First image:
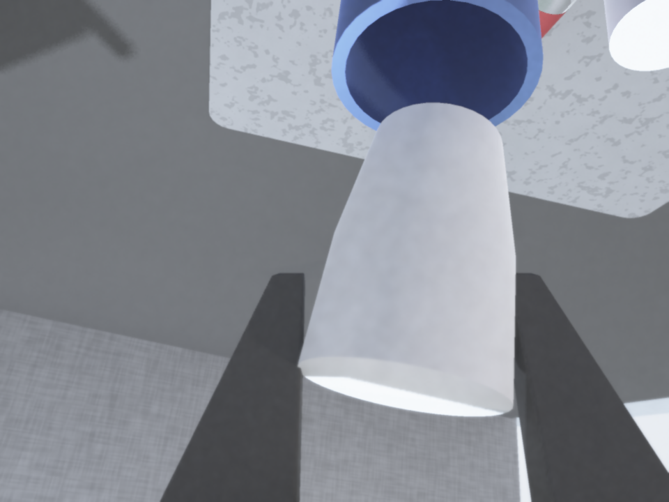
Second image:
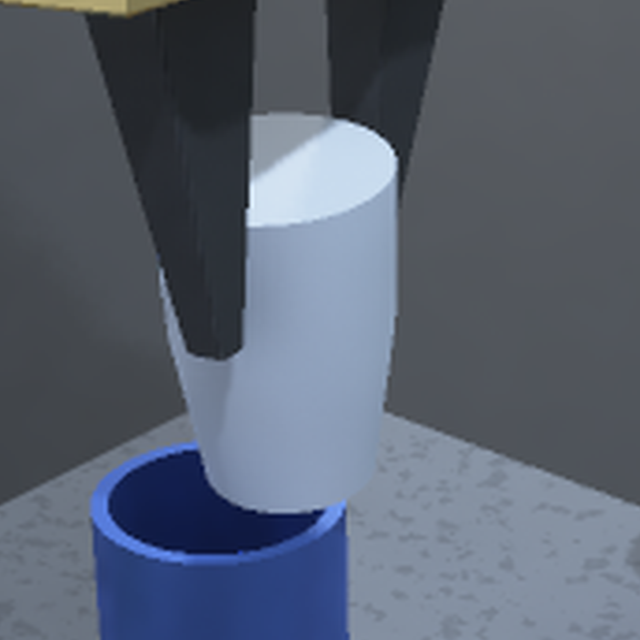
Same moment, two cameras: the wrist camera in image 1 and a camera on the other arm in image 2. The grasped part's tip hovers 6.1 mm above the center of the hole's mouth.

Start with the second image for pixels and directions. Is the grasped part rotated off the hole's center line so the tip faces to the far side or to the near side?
far side
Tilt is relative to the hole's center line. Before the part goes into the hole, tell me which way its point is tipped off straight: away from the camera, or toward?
Away
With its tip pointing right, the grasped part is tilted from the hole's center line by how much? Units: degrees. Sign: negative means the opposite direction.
1.8
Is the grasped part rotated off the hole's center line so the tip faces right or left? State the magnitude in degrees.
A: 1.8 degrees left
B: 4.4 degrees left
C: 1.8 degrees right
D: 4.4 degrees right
C
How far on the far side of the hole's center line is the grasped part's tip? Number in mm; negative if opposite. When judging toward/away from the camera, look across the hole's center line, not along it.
-2.9
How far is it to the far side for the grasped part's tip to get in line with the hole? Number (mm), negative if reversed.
2.9
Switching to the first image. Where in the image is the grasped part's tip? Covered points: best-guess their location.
(437, 146)
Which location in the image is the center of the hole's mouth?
(433, 77)
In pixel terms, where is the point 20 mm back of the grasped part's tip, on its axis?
(421, 249)
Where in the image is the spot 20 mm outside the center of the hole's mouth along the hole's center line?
(430, 181)
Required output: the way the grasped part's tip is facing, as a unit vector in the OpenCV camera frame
[0.20, -0.89, 0.41]
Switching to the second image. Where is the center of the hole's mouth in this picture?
(218, 498)
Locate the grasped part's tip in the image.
(290, 464)
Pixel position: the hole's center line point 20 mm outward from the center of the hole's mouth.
(211, 358)
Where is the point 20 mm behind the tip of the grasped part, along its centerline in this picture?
(281, 327)
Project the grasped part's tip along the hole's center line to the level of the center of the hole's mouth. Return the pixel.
(291, 506)
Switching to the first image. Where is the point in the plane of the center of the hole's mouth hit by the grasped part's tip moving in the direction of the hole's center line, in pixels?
(437, 118)
